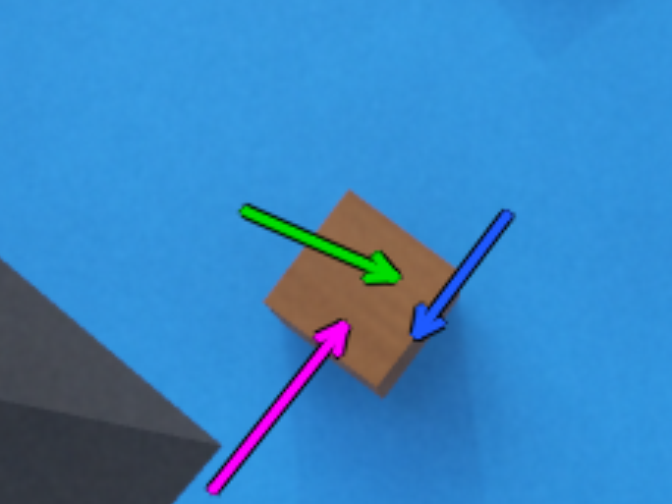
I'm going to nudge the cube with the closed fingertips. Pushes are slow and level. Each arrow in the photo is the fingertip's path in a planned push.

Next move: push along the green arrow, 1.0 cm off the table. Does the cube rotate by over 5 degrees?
Yes
